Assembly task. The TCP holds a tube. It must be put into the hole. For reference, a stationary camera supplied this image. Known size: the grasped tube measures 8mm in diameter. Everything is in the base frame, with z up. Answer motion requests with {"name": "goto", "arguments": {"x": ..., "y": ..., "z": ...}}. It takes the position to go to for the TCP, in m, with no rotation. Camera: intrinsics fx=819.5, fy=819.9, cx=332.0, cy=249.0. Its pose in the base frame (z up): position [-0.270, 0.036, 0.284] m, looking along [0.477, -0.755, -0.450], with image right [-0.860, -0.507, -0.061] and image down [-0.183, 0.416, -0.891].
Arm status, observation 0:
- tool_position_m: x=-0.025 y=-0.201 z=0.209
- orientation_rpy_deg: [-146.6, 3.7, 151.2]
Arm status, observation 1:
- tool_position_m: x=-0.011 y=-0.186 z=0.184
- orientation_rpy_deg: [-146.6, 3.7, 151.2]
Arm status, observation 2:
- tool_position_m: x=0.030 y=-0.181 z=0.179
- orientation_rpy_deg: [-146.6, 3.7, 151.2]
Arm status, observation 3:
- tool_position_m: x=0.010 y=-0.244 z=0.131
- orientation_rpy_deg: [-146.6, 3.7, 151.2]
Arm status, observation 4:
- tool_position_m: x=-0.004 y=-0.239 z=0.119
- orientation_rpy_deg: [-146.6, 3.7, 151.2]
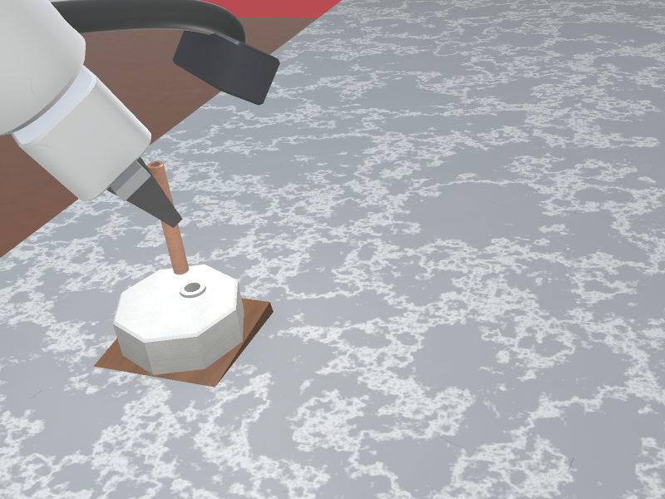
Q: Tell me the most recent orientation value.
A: [-146.6, 3.7, 151.2]

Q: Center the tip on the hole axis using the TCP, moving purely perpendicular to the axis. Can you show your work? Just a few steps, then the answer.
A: Now at x=-0.004 y=-0.239 z=0.119
Move by x=0.005 y=-0.009 z=0.001
x: -0.004 + 0.005 = 0.001
y: -0.239 - 0.009 = -0.248
z: 0.119 + 0.001 = 0.120
Answer: {"name": "goto", "arguments": {"x": 0.001, "y": -0.248, "z": 0.120}}

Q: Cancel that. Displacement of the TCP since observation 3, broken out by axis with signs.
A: x=-0.014 y=0.005 z=-0.012

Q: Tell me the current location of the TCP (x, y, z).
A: x=-0.004 y=-0.239 z=0.119
